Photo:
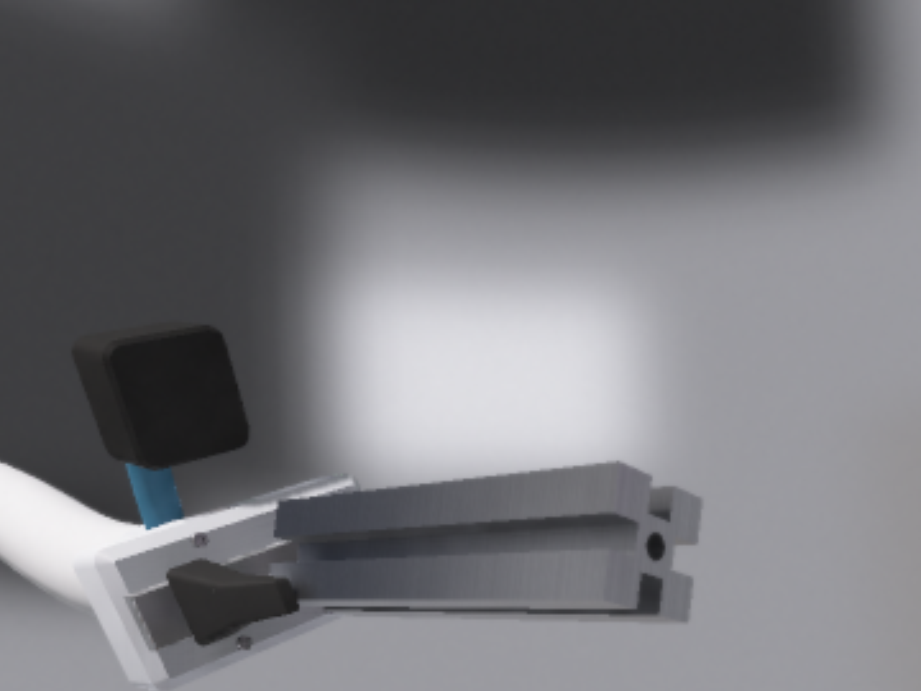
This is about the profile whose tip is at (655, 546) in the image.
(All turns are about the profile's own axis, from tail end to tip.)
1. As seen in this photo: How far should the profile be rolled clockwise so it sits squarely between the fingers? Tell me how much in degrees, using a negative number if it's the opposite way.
-31

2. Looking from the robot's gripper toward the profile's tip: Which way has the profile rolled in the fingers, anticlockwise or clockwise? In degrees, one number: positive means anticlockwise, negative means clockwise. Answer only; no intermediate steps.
31
